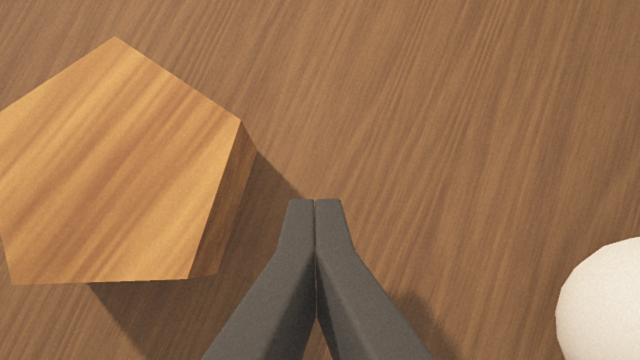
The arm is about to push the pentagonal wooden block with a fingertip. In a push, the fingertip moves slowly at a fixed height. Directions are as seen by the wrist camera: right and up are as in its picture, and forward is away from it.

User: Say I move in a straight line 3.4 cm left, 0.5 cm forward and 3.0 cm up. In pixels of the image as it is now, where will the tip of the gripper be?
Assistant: (216, 141)

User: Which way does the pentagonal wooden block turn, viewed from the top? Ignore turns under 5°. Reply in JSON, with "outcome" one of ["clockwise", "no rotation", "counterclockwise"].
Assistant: {"outcome": "counterclockwise"}

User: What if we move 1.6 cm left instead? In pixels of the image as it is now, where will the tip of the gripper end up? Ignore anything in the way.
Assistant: (266, 231)

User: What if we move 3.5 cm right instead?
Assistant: (421, 231)

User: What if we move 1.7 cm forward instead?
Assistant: (315, 225)
